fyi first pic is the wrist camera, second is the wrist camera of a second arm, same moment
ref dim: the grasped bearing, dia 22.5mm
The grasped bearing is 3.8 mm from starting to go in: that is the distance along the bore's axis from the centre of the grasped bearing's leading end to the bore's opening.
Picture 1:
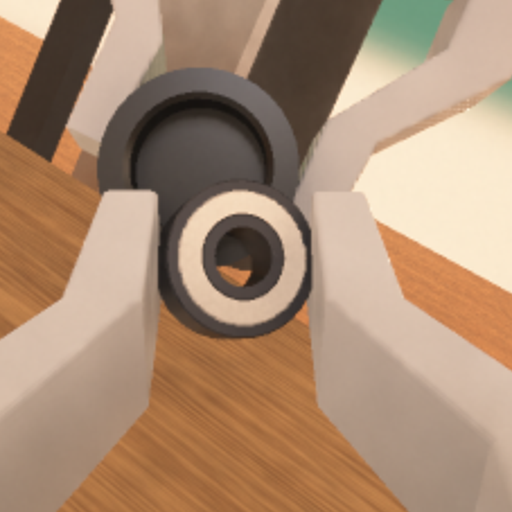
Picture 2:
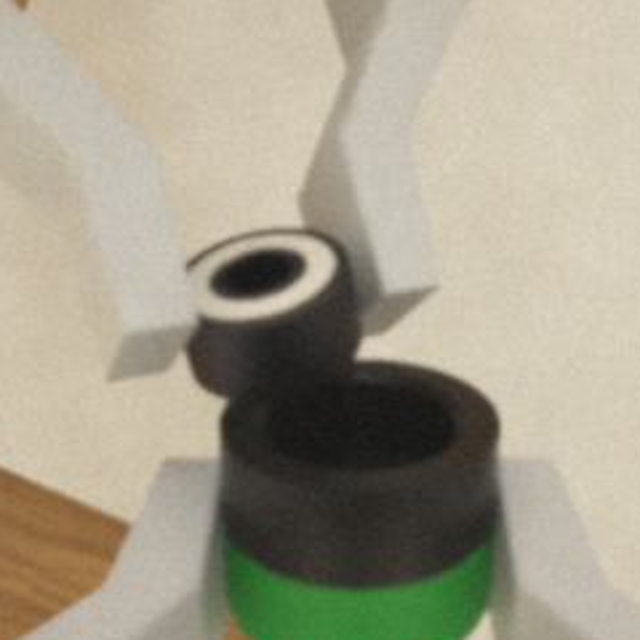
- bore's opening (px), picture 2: (360, 416)
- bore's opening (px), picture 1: (198, 166)
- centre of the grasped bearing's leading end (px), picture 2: (276, 345)
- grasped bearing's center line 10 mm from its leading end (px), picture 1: (241, 257)
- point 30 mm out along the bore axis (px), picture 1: (190, 145)

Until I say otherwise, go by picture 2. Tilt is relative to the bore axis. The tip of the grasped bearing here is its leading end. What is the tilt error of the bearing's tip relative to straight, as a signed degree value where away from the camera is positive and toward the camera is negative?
+12°

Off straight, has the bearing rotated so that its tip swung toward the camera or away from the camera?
Away from the camera
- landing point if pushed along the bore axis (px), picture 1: (225, 262)
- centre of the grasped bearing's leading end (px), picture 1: (225, 263)
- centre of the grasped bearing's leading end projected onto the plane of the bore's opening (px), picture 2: (277, 372)

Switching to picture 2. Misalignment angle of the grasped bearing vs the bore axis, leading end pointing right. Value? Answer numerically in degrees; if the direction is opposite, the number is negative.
10

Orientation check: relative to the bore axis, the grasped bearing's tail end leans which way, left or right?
left
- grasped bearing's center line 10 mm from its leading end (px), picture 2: (259, 280)
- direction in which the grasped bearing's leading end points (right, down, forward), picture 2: [0.14, 0.83, 0.54]
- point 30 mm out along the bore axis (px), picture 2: (362, 166)

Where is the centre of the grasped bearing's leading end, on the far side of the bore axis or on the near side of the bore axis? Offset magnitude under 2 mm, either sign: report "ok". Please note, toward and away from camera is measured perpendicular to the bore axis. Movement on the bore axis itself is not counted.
far side

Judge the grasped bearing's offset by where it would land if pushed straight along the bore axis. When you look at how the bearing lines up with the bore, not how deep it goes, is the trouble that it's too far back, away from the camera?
Yes
